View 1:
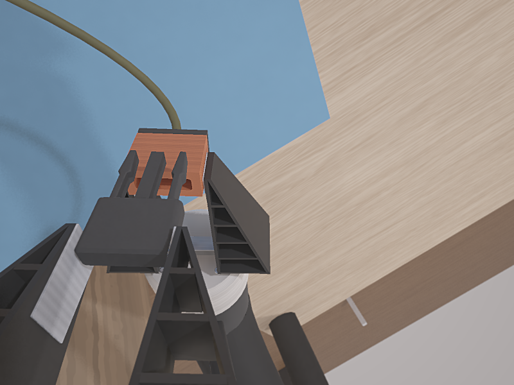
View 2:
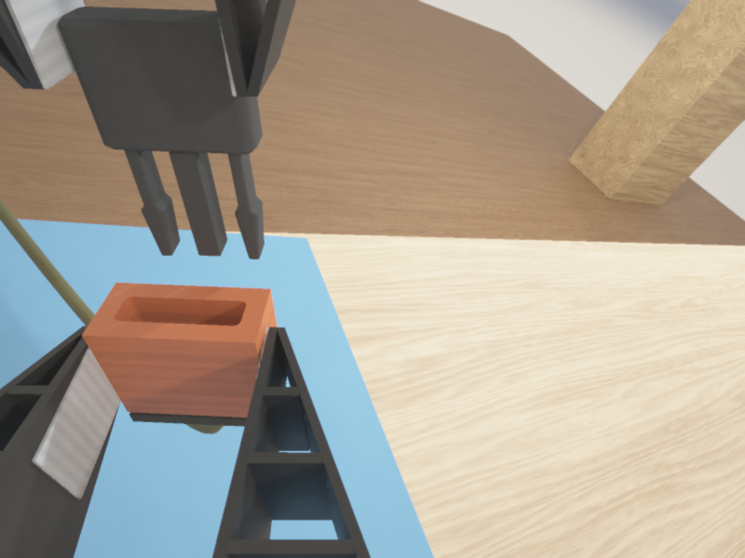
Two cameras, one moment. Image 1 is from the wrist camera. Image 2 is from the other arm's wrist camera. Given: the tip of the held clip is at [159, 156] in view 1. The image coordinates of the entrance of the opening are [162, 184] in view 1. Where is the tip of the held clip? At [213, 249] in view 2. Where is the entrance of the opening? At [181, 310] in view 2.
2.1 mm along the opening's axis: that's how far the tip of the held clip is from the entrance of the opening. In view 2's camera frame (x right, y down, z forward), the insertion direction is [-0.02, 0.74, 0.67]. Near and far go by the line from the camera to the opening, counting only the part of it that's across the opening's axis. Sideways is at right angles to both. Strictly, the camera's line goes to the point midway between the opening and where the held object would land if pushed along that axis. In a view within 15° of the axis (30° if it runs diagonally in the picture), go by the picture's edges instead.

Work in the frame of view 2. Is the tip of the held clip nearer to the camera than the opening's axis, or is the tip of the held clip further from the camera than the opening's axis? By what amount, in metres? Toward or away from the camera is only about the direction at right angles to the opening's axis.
Further, 0.0144 m
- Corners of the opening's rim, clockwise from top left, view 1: [132, 177], [190, 179], [192, 190], [135, 188]
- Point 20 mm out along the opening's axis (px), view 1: [152, 219]
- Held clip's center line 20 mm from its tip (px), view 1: [146, 193]
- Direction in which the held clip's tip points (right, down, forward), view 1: [0.01, -0.72, 0.69]
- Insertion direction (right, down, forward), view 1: [0.01, -0.72, 0.69]
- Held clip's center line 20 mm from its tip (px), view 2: [193, 169]
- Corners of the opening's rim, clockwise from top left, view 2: [126, 296], [247, 301], [239, 326], [111, 320]
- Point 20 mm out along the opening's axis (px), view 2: [152, 230]
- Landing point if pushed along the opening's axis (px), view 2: [215, 256]
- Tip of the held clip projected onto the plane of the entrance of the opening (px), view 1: [160, 153]
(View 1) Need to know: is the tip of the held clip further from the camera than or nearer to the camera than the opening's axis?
Nearer
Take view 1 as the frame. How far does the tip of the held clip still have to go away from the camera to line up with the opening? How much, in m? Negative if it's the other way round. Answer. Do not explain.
0.0168
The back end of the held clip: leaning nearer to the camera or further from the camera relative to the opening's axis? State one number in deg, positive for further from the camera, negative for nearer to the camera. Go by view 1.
0
